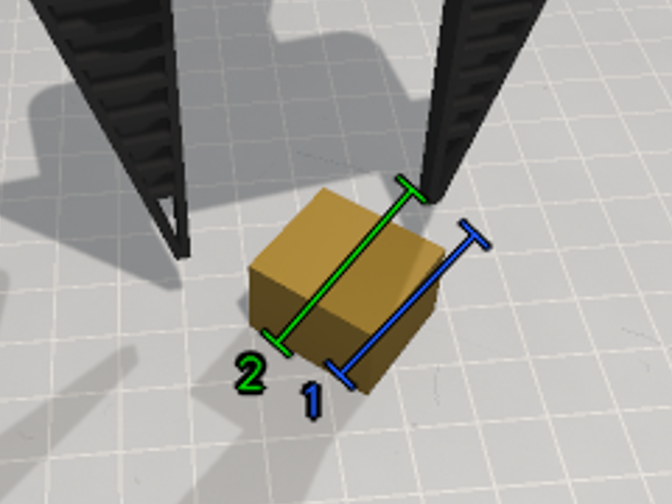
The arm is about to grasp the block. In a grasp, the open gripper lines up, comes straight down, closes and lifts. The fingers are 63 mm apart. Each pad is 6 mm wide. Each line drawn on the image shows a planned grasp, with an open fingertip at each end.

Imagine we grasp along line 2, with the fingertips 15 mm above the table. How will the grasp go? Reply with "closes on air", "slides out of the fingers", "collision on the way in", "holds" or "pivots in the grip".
holds
